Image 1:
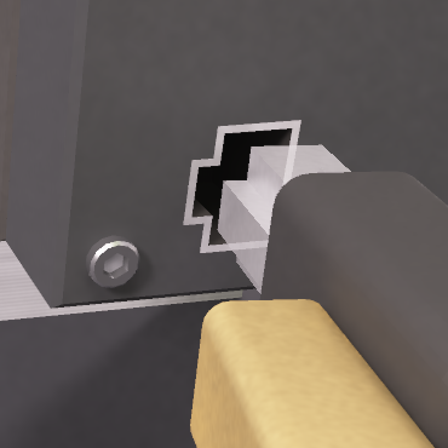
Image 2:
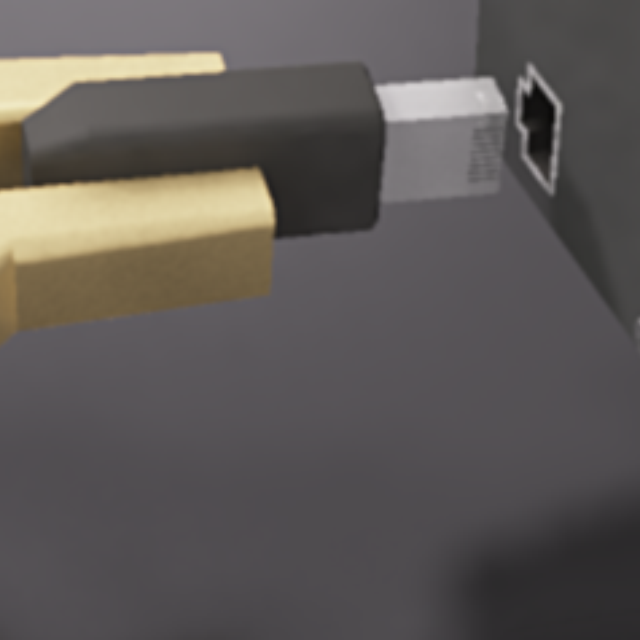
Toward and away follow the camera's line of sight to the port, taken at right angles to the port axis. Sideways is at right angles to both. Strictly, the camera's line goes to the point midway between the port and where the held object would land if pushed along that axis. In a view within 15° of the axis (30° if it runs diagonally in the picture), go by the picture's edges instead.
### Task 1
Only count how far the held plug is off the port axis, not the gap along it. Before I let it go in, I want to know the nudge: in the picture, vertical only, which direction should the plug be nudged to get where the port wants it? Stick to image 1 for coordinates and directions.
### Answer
Down
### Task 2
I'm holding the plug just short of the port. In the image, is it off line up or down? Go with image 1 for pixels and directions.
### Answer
up
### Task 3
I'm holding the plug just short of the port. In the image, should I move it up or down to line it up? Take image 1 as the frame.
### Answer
down
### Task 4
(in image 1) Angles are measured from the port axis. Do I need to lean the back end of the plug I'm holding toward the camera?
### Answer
No.
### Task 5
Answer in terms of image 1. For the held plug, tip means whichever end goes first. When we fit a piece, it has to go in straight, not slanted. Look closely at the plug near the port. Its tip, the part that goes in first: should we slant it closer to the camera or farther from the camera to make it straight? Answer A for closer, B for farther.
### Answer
A
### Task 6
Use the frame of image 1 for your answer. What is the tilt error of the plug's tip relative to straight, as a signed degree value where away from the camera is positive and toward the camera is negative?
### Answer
+9°
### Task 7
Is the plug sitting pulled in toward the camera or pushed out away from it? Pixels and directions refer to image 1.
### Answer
Pulled in toward the camera, 0.7 mm.
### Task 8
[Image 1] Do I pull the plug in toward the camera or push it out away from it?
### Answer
Push it out away from the camera, 0.7 mm.
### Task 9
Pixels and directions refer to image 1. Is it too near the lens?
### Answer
Yes
